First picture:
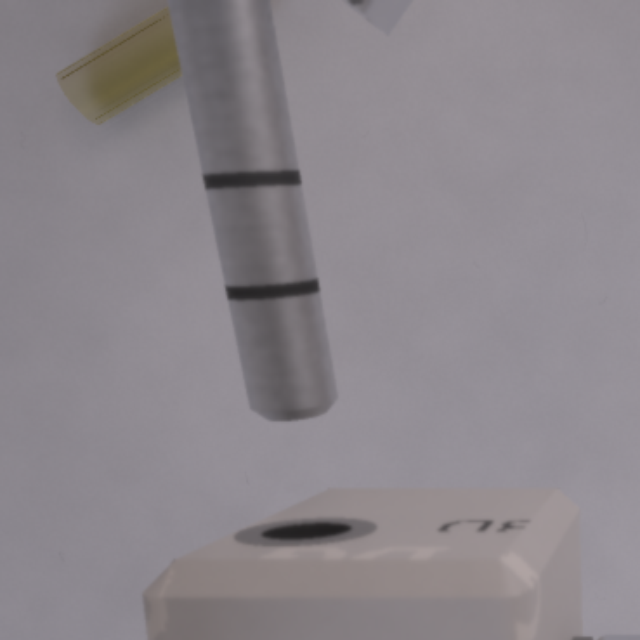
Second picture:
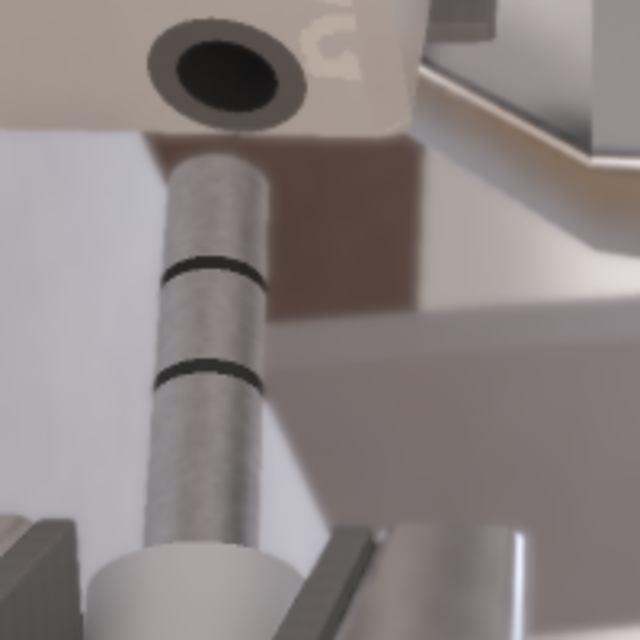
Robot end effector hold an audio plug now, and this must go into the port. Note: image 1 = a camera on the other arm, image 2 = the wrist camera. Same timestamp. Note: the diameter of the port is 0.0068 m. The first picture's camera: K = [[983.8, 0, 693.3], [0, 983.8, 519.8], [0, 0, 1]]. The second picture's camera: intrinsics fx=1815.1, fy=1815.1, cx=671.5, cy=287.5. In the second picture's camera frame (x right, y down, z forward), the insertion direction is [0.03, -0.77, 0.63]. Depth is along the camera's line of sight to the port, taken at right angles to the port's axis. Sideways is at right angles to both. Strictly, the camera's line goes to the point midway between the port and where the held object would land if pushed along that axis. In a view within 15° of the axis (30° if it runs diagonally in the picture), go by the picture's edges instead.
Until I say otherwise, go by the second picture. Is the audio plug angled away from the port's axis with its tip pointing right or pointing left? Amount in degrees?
left, 8 deg
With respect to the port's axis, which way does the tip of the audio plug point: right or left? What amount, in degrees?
left, 8 deg
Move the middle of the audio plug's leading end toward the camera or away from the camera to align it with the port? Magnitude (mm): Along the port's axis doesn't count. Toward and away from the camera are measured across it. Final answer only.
away, 0.8 mm
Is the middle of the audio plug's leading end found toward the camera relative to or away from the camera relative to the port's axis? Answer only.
toward
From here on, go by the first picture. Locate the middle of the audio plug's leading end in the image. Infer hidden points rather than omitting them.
(296, 414)
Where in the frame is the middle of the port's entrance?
(307, 531)
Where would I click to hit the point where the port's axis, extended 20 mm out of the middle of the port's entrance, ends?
(286, 273)
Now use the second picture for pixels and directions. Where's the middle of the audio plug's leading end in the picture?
(218, 175)
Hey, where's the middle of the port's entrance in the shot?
(227, 77)
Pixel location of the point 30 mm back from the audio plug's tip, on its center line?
(198, 594)
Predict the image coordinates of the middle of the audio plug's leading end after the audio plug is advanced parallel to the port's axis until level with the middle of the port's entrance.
(244, 73)
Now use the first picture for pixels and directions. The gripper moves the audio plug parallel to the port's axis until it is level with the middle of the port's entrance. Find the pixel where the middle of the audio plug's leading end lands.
(306, 534)
